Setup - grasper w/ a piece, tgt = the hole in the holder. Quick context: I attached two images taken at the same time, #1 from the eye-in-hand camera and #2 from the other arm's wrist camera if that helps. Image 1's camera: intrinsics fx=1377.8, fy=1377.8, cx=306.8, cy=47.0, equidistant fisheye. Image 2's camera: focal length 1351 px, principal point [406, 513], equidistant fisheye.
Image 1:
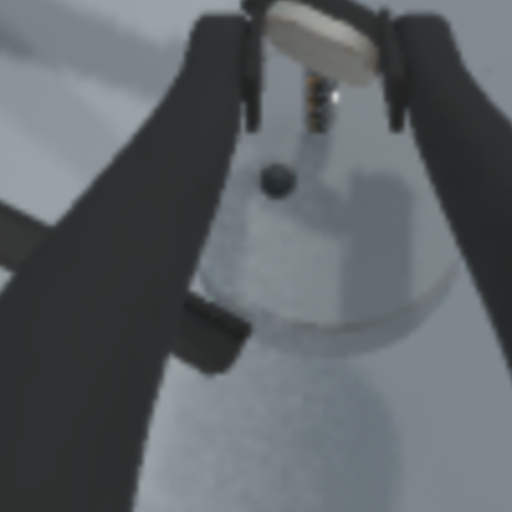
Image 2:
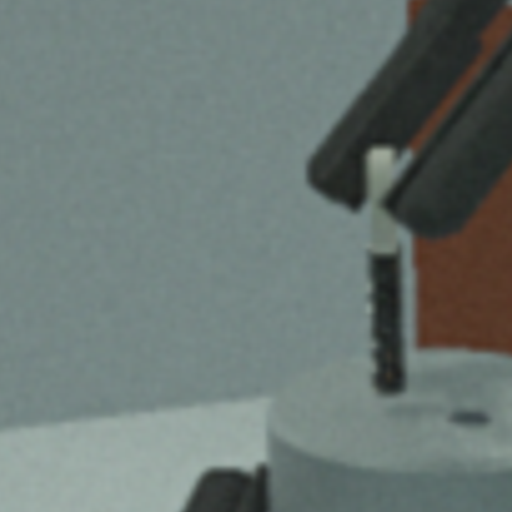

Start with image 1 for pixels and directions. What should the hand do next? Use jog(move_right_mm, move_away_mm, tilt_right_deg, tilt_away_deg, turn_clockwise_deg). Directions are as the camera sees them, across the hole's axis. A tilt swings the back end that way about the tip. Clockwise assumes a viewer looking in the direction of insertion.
jog(-5.3, -7.1, 0, -2, 0)
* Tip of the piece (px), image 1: [319, 120]
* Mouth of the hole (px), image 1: [276, 180]
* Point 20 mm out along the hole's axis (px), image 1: [274, 122]
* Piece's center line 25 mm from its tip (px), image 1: [322, 30]
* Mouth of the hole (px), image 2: [469, 417]
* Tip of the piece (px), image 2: [388, 391]
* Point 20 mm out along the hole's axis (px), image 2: [473, 237]
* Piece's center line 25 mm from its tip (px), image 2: [382, 165]
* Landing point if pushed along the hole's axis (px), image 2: [388, 412]
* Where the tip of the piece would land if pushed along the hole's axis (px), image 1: [319, 127]
